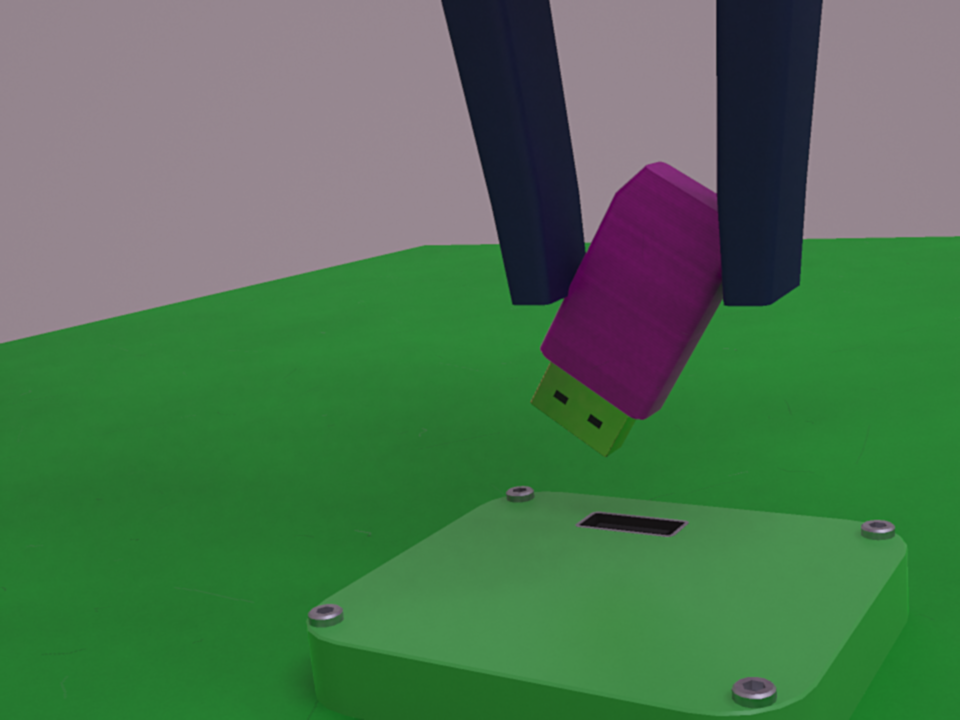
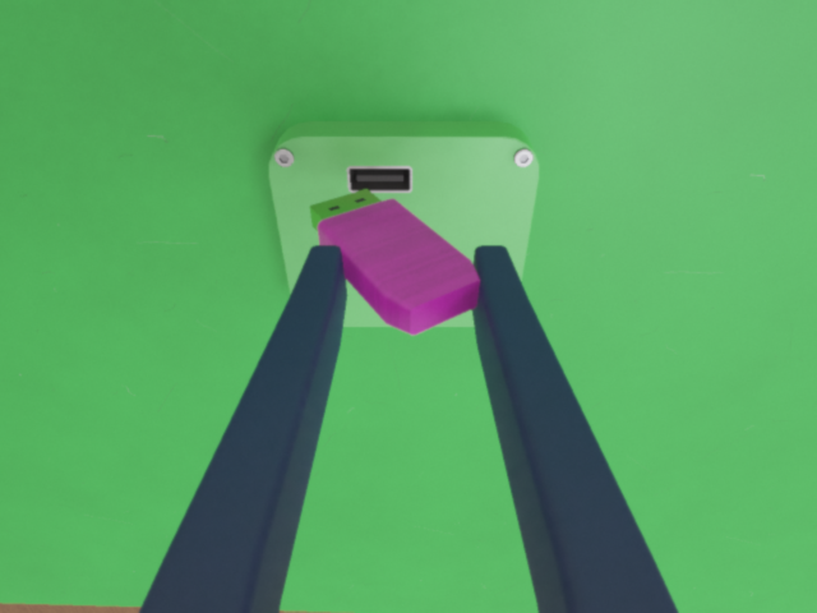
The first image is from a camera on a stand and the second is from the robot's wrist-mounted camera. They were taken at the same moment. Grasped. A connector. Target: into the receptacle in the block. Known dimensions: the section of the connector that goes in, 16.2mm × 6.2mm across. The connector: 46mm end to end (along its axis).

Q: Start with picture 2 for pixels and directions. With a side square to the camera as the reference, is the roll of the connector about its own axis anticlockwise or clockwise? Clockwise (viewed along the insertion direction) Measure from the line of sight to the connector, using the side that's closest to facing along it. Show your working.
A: Across its tip, its midline runs from (310, 216) to (367, 198)
Square to the camera, that would run from (318, 230) to (361, 183)
So it's rolled about 36° clockwise
Answer: Clockwise
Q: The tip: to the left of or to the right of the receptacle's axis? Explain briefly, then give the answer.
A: Tip at (339, 207), receptacle at (380, 179)
Gap along the axis ≈ 16.4 mm
Pushed straight in, it lands at (345, 177)
Its miss has a component of 34.1 px to the left
Scale that way ≈ 3.63 px/mm
Offset = 34.1 / 3.63 = 9.4 mm
Answer: Left
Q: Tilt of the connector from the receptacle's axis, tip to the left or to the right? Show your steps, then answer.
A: Tip at (339, 207)
30 mm back along its center line: (403, 267)
If it were straight, that would be at (325, 278)
The difference has a component of 75.7 px to the right
At about 4.71 px/mm, that's 75.7 / 4.71 = 16.1 mm
Its back end leans asin(16.1 / 30) = 32° that way, so its tip points to the left
Answer: Left
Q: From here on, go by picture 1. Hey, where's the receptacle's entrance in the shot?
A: (631, 524)
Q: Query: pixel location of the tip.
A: (575, 425)
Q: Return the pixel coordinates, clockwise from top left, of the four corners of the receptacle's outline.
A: (577, 525), (595, 512), (686, 522), (669, 536)
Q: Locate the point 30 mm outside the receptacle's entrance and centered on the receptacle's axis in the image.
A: (618, 349)
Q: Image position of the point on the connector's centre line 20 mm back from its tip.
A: (625, 329)
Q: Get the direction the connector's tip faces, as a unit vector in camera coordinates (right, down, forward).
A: [-0.37, 0.80, 0.47]
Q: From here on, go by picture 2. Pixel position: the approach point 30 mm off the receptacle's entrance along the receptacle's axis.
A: (374, 238)
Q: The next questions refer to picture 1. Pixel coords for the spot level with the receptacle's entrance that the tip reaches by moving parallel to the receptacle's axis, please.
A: (582, 517)
